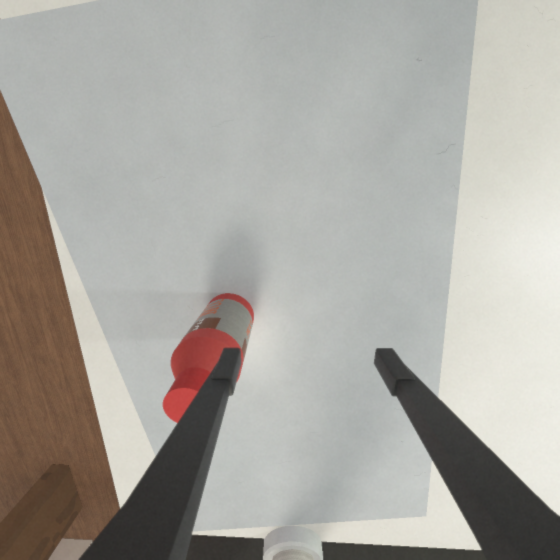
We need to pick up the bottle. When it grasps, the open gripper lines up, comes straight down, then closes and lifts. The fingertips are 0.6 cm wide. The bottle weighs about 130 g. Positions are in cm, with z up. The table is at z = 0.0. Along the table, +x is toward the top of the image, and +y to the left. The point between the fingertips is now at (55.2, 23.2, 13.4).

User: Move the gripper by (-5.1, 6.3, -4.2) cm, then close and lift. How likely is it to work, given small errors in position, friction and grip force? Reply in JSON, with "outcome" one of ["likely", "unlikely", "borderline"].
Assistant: {"outcome": "likely"}

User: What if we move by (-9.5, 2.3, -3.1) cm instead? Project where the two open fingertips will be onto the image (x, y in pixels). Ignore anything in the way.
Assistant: (222, 445) and (304, 445)

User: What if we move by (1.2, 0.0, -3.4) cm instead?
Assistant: (250, 298) and (353, 298)
